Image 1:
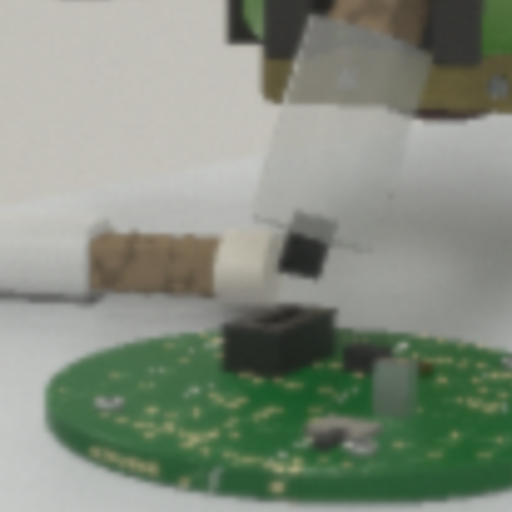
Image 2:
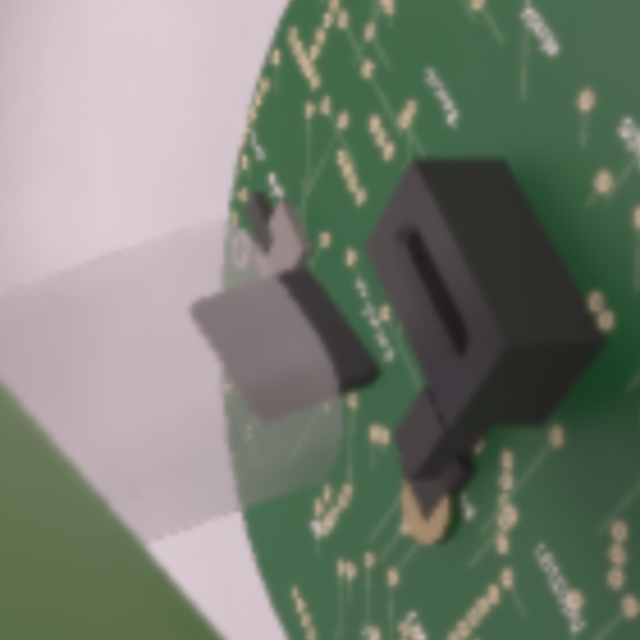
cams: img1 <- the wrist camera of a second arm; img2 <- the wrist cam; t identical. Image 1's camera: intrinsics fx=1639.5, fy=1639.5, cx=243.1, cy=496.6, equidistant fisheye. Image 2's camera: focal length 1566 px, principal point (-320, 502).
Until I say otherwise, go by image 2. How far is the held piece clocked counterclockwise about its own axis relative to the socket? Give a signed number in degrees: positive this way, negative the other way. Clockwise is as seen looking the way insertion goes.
-3.3
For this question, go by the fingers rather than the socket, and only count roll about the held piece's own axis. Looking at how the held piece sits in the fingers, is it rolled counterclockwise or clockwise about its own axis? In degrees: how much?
21.4 degrees clockwise
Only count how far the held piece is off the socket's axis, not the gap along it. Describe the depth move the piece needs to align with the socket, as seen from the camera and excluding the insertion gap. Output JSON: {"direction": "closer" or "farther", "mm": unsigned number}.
{"direction": "closer", "mm": 1.2}
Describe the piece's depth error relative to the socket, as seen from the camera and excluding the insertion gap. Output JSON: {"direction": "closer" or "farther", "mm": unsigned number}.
{"direction": "farther", "mm": 1.2}
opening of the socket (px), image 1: (280, 316)
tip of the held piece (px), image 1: (297, 275)
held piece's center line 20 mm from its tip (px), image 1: (335, 155)
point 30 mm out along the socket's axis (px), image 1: (285, 128)
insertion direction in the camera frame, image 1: [-0.02, 0.95, 0.31]
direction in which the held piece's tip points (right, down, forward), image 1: [-0.29, 0.93, 0.20]
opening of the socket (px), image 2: (429, 291)
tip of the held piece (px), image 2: (340, 322)
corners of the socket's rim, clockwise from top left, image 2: (409, 224), (466, 339), (451, 362), (396, 247)
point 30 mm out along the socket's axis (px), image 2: (60, 300)
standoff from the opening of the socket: 6.7 mm
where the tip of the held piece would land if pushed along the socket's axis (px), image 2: (420, 320)
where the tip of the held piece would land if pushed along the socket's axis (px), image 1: (296, 316)
